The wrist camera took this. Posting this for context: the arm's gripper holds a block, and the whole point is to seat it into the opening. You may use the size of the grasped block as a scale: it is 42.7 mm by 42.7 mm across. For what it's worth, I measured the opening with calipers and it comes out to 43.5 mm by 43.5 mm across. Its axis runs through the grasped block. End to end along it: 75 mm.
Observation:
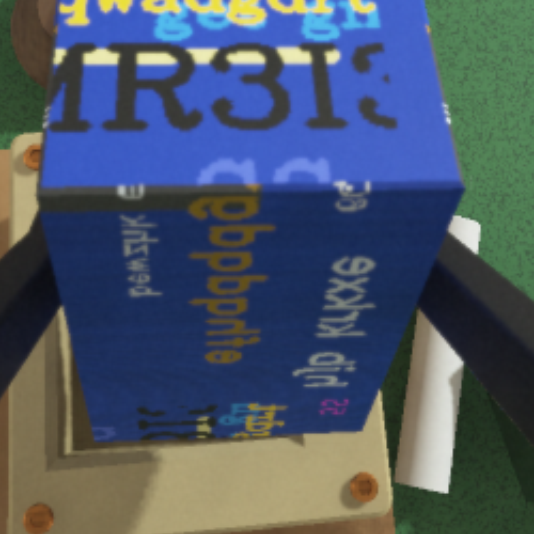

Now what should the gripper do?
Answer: Tilt the block's top 2° right and 19° down in the image, pivoting on its tip. Twist it 3° counterclockwise, as seen from its top. Shift the block 9.3 mm left and 0.8 mm down in the image. Then push it straight in.
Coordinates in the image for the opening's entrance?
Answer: [171, 327]
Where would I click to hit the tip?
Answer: [225, 314]
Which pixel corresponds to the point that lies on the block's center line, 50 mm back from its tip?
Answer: [236, 151]
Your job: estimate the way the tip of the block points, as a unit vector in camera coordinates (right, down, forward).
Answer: [-0.07, 0.62, 0.78]
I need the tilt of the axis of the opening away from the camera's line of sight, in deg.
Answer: 5°
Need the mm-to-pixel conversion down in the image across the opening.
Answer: 5.4
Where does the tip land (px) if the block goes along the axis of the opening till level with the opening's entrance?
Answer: [219, 323]
